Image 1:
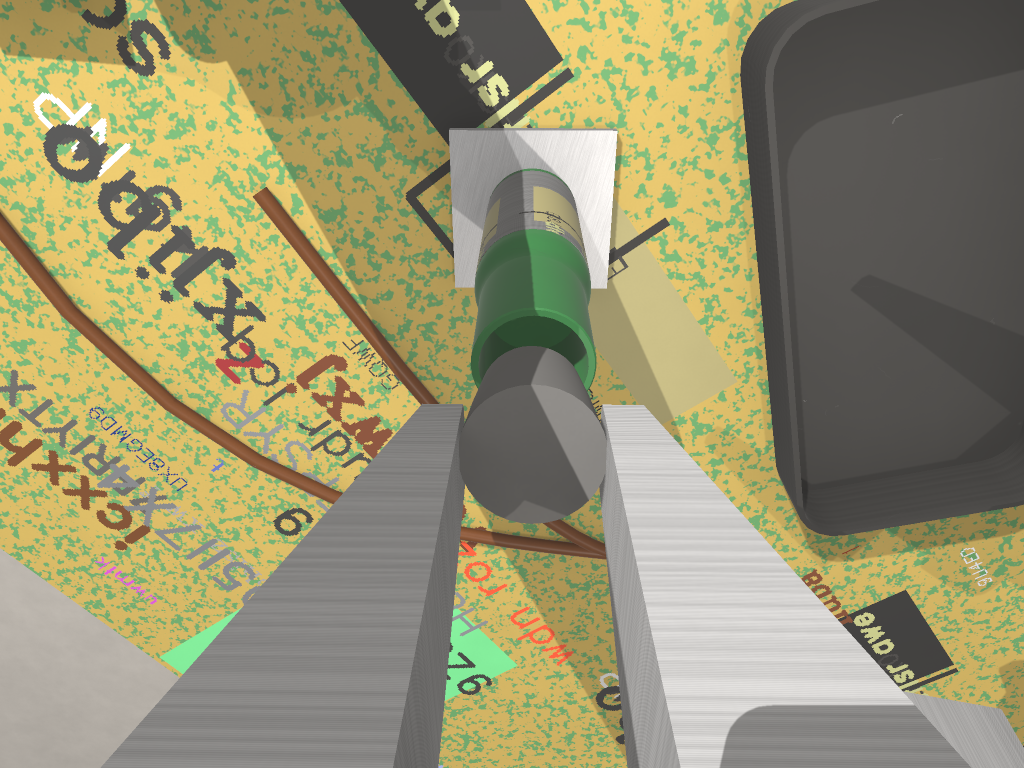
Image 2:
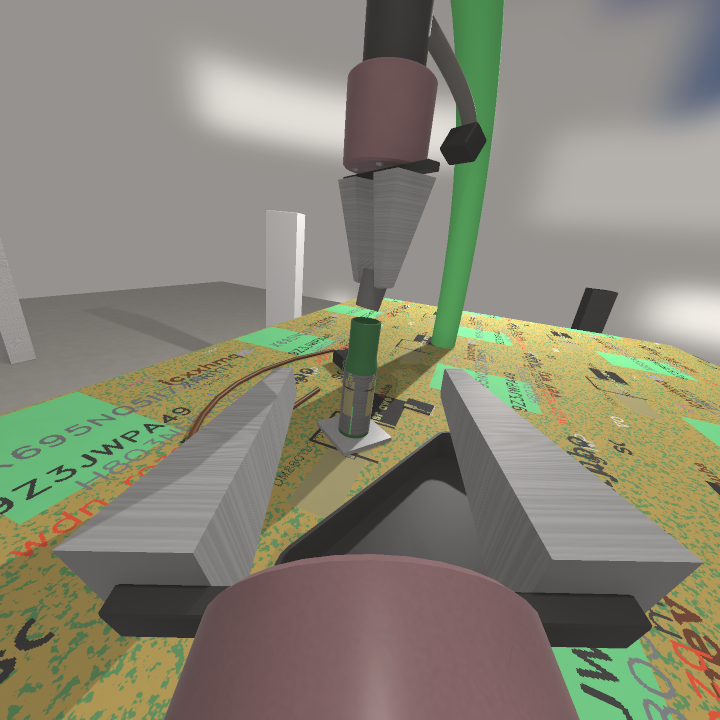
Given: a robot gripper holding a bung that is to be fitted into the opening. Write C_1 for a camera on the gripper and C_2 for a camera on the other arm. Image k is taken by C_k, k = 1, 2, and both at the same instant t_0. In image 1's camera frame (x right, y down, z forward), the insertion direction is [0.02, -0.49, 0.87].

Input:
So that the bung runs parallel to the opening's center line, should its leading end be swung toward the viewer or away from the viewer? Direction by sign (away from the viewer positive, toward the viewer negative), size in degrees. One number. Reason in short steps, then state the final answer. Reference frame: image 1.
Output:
Leading end at (531, 395)
30 mm back along its center line: (532, 445)
If it were straight, that would be at (532, 474)
The difference has a component of 27.1 px toward the viewer
At about 4.33 px/mm, that's 27.1 / 4.33 = 6.3 mm
Its back end leans asin(6.3 / 30) = 12° that way, so its leading end points away from the viewer
Answer: -12
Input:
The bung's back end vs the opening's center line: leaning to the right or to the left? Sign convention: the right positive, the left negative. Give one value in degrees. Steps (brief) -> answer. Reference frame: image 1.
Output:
Leading end at (531, 395)
30 mm back along its center line: (532, 445)
If it were straight, that would be at (532, 474)
The difference has a component of 0.7 px to the right
At about 5.28 px/mm, that's 0.7 / 5.28 = 0.1 mm
Its back end leans asin(0.1 / 30) = 0° that way
Answer: 0
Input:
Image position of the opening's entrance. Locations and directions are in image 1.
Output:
(533, 366)
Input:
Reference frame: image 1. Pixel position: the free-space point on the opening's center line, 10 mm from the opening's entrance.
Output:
(533, 386)
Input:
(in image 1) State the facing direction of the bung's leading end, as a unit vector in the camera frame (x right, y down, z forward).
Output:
[0.02, -0.30, 0.95]
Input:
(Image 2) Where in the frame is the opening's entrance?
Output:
(366, 320)
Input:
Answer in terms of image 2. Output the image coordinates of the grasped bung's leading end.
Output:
(367, 307)
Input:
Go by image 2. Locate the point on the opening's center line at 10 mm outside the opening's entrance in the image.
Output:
(367, 310)
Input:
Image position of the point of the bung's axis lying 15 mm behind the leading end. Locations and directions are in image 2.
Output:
(371, 292)
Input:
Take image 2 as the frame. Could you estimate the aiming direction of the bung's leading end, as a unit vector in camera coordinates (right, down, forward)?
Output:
[-0.28, 0.93, 0.23]
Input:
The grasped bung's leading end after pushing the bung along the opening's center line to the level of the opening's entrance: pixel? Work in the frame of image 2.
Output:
(365, 320)
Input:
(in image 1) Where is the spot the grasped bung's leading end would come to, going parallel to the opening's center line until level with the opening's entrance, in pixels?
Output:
(531, 369)
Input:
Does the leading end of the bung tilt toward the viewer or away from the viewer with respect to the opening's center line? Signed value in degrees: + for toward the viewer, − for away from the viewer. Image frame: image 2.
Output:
7
